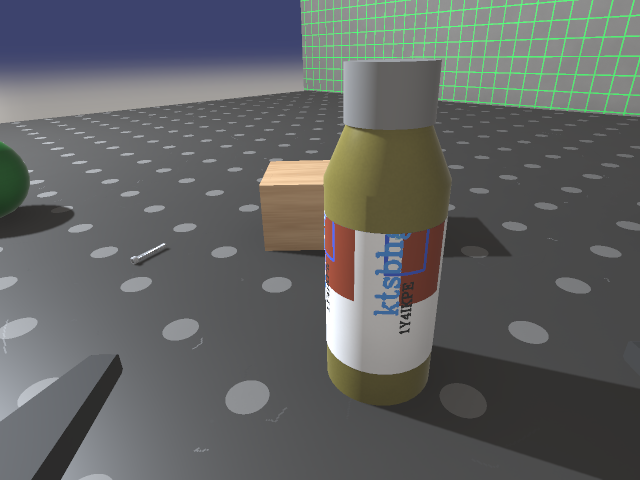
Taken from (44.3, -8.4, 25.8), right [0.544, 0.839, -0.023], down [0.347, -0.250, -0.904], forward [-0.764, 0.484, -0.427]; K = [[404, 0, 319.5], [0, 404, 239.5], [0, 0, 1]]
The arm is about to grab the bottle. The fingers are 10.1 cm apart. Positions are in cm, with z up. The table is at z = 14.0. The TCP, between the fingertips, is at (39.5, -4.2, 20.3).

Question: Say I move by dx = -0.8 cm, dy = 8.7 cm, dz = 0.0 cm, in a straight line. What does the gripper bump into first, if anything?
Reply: The bottle

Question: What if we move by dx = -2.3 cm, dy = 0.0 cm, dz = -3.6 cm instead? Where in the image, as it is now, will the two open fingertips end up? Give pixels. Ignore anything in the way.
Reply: (136, 413) and (496, 404)

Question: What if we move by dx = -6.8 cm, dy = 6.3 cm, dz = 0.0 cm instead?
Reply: (260, 202) and (510, 196)

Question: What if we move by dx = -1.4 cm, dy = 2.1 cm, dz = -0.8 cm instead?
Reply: (206, 323) and (594, 314)
